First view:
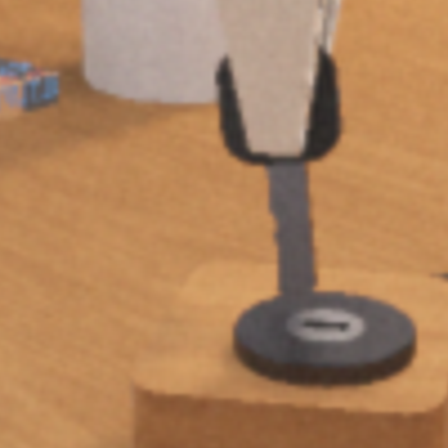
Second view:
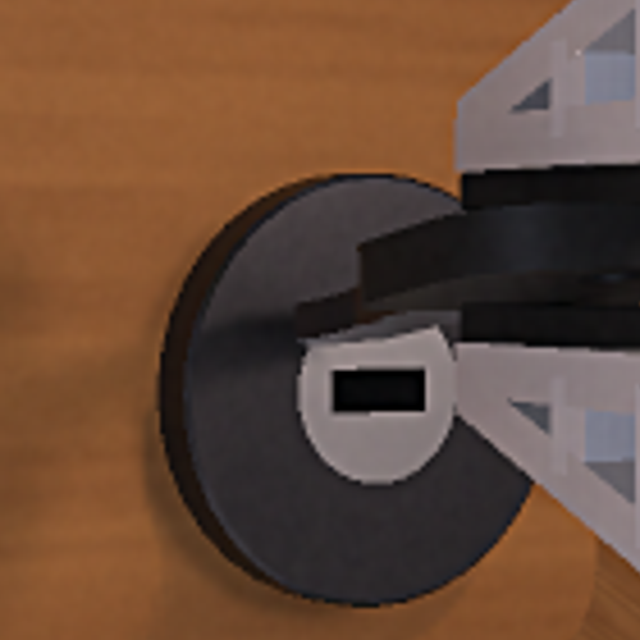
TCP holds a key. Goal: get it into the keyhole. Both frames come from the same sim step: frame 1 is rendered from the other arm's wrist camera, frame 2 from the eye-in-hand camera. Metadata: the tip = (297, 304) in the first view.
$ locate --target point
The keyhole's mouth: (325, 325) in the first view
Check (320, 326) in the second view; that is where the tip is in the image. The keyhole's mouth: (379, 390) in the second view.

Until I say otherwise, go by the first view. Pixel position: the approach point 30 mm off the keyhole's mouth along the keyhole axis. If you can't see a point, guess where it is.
(329, 159)

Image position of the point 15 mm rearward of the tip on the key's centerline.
(289, 220)

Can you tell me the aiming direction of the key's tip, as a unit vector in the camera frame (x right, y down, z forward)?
[0.07, 0.97, 0.23]

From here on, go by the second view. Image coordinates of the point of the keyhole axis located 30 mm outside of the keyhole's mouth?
(634, 411)

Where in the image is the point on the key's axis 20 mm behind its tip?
(443, 292)

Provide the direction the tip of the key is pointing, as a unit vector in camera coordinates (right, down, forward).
[-0.35, 0.13, 0.93]

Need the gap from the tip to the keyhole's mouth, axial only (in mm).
2

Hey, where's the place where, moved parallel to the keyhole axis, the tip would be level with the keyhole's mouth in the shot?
(309, 326)

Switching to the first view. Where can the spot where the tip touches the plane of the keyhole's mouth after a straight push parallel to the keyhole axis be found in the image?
(297, 312)

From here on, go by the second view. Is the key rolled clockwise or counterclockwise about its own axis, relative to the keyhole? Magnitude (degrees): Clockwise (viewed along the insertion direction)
0°

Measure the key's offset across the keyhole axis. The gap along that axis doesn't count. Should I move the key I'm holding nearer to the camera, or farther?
I should move it farther.

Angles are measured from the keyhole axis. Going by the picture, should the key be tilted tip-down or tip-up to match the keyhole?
tip-up

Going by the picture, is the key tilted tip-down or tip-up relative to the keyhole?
tip-down

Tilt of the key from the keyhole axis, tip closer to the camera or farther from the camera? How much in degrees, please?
8° farther

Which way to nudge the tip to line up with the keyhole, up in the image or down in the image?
down

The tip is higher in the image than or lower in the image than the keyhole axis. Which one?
higher

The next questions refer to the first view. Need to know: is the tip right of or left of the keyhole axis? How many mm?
5 mm left

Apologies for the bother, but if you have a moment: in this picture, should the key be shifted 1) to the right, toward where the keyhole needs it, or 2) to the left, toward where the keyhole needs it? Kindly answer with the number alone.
1
